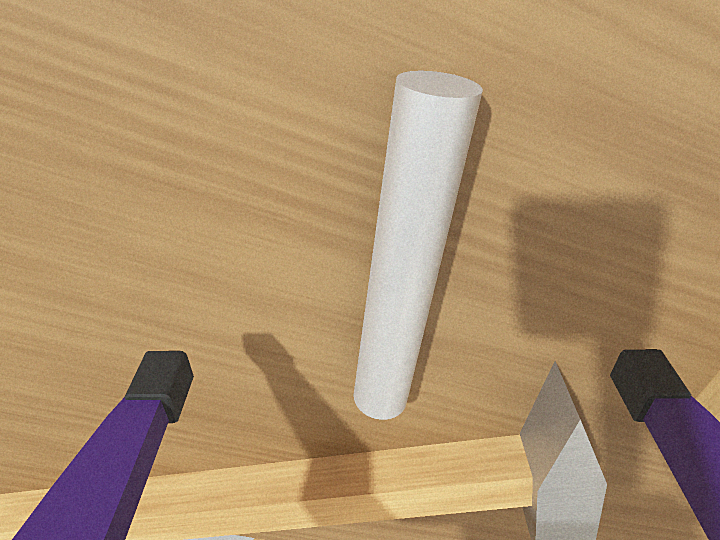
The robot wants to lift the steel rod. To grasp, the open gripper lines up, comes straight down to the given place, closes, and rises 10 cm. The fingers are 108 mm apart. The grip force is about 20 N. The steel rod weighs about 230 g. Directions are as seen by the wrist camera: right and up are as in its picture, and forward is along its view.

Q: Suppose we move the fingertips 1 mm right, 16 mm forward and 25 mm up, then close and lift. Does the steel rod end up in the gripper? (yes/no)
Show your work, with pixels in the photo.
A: Open fingertips: (215, 265) and (589, 263)
Their height above the table: 4 mm
Way in: clear.
The fingers overlap it by 14 mm from their tips.
Width at the pads: 19 mm
Once gripped, the pads press on it about 5° from head-on.
Weight: about 230 g
Center of mass: (402, 277), 1 mm horizontally from the middle of where it's gripped
The pads can hold that.
Answer: yes

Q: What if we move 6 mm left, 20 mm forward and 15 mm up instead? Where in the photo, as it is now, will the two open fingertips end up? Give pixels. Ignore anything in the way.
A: (194, 300) and (558, 299)

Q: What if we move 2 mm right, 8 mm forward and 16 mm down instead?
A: (208, 417) and (604, 416)
